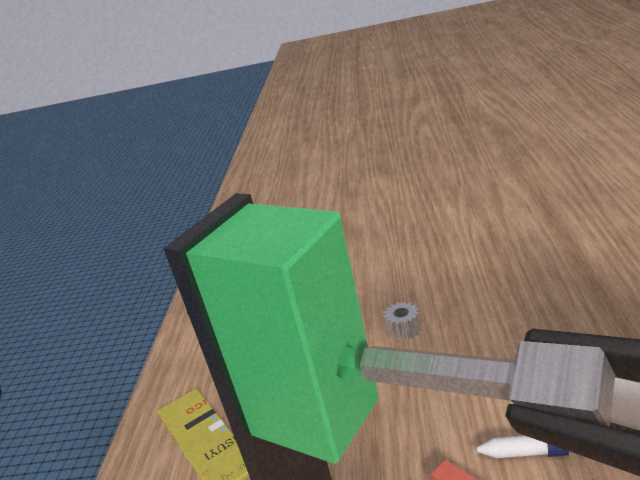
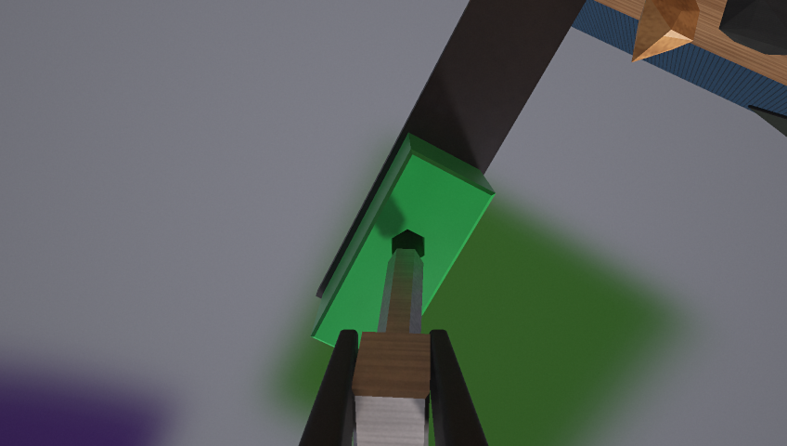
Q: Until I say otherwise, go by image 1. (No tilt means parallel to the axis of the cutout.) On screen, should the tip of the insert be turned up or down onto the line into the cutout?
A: up
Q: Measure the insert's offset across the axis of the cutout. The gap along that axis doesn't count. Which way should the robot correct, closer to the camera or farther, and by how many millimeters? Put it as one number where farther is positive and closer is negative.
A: +2 mm
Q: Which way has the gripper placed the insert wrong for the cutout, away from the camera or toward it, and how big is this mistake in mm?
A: Toward the camera, 2 mm.
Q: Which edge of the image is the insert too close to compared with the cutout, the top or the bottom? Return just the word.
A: top
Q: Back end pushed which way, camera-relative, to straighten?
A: Away from the camera.
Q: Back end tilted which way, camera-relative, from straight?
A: Toward the camera.
